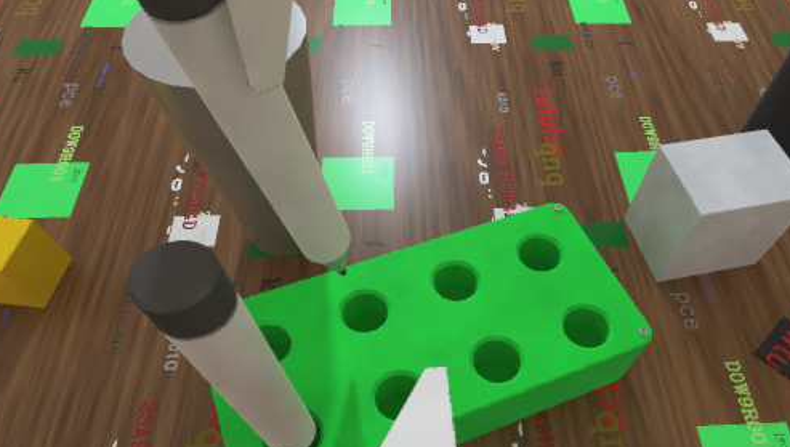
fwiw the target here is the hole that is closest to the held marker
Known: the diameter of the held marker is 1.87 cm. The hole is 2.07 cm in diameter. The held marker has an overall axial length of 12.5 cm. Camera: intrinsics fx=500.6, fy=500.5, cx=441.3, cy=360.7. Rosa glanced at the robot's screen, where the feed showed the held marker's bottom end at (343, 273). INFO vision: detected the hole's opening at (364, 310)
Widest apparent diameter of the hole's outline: 47 px
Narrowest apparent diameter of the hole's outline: 39 px
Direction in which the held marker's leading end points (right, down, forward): [0.10, 0.34, 0.94]
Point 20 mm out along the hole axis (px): (358, 284)
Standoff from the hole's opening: 22.2 mm
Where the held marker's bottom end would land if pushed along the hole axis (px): (351, 303)
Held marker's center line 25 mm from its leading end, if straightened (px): (333, 232)
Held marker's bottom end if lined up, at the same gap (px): (358, 281)
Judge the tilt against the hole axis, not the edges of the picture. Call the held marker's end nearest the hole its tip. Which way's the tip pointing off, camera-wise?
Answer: Away from the camera.
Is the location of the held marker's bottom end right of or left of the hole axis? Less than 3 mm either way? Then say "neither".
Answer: Left
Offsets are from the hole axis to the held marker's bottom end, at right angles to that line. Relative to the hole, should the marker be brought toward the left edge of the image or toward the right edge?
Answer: It should be brought toward the right edge.
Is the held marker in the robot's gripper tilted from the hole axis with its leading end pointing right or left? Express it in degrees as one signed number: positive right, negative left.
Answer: 8
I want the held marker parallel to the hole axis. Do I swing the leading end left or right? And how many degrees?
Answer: Left, 8°
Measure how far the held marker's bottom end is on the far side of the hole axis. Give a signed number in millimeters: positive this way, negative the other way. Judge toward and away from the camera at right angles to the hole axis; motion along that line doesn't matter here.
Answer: 5.2
